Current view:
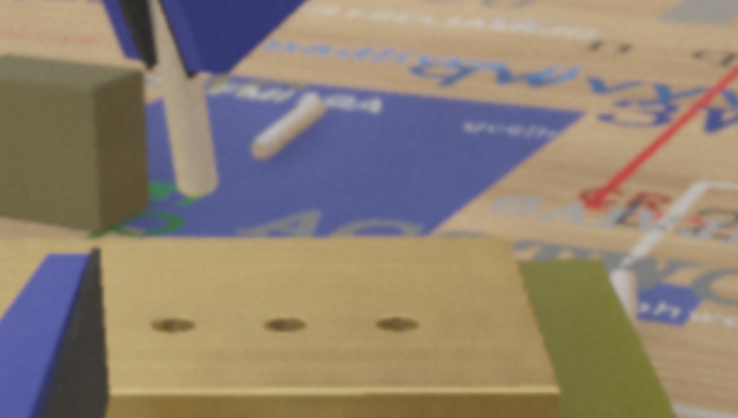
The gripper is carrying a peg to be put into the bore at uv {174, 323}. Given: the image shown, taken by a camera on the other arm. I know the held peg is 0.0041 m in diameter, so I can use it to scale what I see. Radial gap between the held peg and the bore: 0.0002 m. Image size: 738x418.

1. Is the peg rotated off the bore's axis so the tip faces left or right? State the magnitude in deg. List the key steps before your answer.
Tip at [198, 190]
10 mm back along its center line: [184, 97]
If it were straight, that would be at [195, 94]
The difference has a component of 11.6 px left
At about 9.98 px/mm, that's 11.6 / 9.98 = 1.2 mm
Its rear end leans asin(1.2 / 10) = 7° that way, so its tip points right
So: Right, 7 degrees

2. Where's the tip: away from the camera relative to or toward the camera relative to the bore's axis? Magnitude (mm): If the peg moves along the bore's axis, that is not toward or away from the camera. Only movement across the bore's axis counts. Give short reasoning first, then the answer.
Tip at [198, 190], bore at [174, 323]
Gap along the axis ≈ 13.1 mm
Pushed straight in, it lands at [202, 309]
Its miss has a component of 13.0 px away from the camera
Scale that way ≈ 3.39 px/mm
Offset = 13.0 / 3.39 = 3.8 mm
So: Away, 3.8 mm

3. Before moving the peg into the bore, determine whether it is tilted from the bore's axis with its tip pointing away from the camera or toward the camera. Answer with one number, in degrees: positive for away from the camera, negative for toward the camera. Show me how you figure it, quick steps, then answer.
Tip at [198, 190]
10 mm back along its center line: [184, 97]
If it were straight, that would be at [195, 94]
The difference has a component of 2.0 px toward the camera
At about 2.39 px/mm, that's 2.0 / 2.39 = 0.8 mm
Its rear end leans asin(0.8 / 10) = 5° that way, so its tip points away from the camera
So: 5

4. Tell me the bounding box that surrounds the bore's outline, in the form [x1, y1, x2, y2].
[152, 315, 195, 331]

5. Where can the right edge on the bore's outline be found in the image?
[195, 323]

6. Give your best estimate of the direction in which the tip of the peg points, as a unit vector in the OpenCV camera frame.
[0.12, 0.87, 0.48]
